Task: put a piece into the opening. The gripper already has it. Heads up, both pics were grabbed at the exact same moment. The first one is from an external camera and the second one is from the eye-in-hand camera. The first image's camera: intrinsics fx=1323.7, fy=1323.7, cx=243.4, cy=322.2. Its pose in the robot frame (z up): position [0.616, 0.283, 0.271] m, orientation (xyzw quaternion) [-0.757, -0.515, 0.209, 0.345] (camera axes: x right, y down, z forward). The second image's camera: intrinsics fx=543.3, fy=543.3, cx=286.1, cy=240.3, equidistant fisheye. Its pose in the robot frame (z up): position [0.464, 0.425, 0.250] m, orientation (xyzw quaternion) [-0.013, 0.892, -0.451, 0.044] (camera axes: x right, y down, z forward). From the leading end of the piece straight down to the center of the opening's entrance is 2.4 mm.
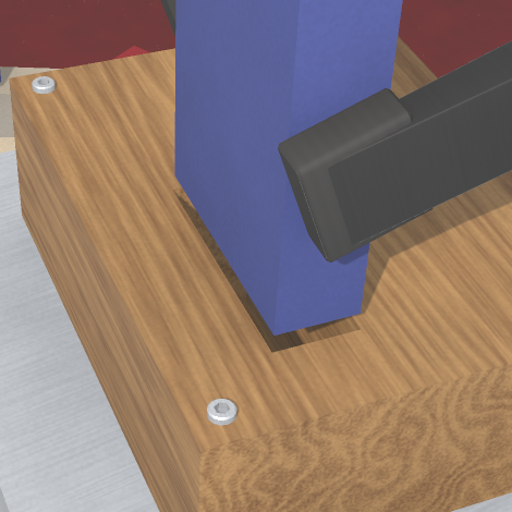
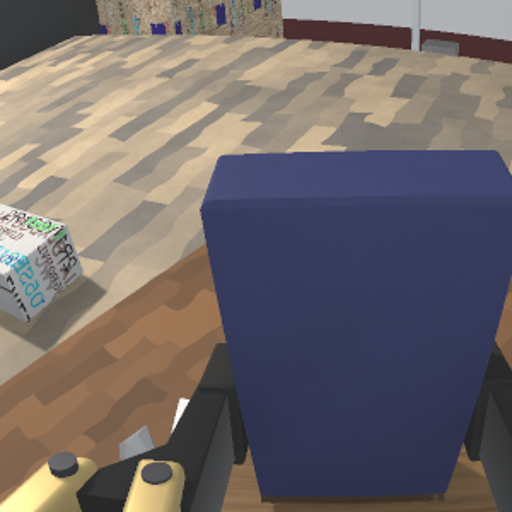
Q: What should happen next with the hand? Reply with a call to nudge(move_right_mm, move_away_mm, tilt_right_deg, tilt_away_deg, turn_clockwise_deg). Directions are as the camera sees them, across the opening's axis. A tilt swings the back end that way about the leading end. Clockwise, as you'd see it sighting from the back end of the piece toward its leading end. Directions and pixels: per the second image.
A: nudge(0.0, 0.0, 0, 0, 0)
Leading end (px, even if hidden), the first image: (262, 244)
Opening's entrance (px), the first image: (261, 255)
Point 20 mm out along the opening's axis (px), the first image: (267, 159)
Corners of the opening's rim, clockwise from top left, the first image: (172, 189), (252, 172), (361, 329), (271, 352)
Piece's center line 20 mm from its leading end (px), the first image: (268, 146)
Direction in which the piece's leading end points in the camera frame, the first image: [-0.04, 0.74, 0.68]
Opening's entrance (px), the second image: (352, 476)
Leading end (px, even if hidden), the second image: (353, 472)
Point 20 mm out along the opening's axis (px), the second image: (355, 433)
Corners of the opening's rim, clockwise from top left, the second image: (266, 450), (438, 448), (444, 500), (260, 502)
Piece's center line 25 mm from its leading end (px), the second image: (356, 415)
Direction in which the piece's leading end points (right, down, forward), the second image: [0.07, 0.80, 0.59]
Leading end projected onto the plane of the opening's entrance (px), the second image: (352, 476)
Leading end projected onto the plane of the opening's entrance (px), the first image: (261, 255)
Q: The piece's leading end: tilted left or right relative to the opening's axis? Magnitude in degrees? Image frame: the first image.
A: 0°
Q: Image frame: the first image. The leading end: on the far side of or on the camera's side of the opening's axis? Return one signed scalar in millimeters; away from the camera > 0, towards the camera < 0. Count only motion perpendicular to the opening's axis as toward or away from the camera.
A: 0.0
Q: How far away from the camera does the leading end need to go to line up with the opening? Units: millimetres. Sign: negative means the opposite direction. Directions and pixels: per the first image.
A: 0.0
